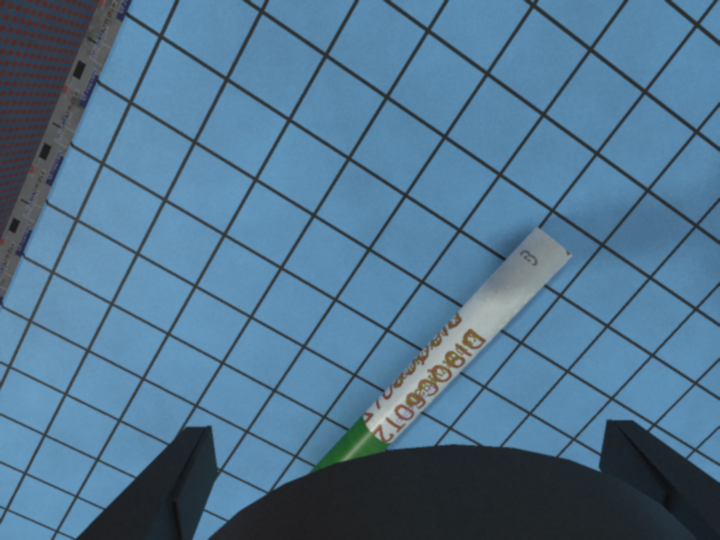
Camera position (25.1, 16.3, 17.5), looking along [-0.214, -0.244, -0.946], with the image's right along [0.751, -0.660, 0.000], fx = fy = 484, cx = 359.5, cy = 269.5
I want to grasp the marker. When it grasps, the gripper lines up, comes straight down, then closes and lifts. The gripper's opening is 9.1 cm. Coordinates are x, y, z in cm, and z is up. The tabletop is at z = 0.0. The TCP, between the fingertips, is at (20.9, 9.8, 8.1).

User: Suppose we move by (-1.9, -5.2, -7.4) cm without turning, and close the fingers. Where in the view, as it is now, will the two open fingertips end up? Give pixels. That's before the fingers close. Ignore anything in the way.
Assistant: (325, 432) and (544, 428)

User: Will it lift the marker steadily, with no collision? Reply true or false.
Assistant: true

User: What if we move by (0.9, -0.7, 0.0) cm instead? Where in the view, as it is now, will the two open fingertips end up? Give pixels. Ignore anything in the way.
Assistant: (261, 446) and (649, 440)

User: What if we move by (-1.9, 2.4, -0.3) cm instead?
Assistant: (91, 422) and (473, 416)
